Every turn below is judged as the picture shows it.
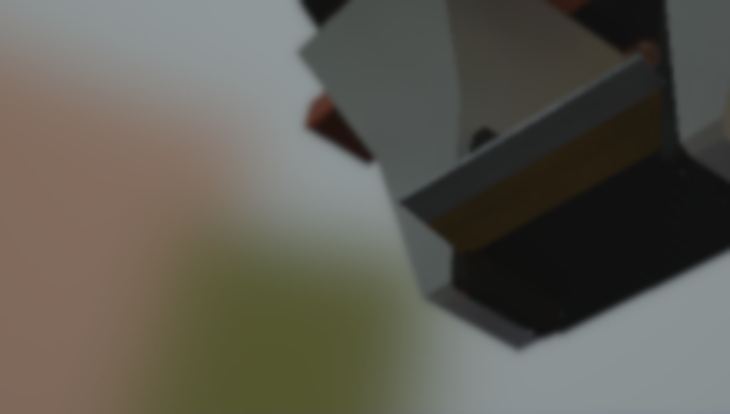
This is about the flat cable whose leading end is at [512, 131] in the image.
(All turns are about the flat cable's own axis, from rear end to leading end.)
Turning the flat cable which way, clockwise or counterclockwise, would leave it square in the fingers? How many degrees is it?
10° clockwise
